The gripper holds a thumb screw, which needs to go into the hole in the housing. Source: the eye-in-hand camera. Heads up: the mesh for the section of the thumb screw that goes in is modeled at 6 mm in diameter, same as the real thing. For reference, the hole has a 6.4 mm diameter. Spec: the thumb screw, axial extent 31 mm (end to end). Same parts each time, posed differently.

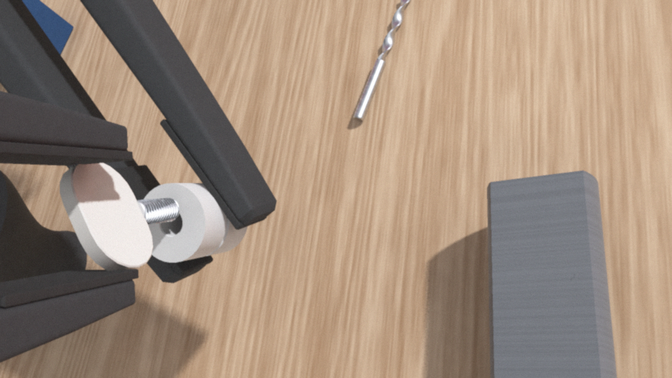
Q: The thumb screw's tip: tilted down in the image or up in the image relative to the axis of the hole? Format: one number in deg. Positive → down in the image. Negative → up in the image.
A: -1

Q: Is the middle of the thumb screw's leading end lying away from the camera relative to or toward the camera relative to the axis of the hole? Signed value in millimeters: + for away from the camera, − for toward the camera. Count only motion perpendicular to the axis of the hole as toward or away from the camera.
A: -0.7
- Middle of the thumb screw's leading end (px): (169, 209)
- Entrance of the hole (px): (170, 222)
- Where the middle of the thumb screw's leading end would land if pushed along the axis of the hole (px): (172, 209)

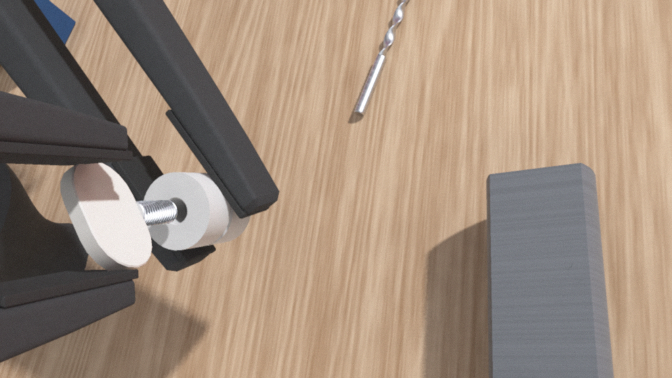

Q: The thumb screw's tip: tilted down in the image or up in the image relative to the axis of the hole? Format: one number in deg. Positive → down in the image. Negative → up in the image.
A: 0

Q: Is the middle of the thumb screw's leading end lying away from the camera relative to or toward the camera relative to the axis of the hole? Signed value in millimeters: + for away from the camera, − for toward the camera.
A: 0.0
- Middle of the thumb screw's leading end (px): (167, 211)
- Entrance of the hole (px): (175, 211)
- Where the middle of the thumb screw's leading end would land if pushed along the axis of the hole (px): (175, 211)
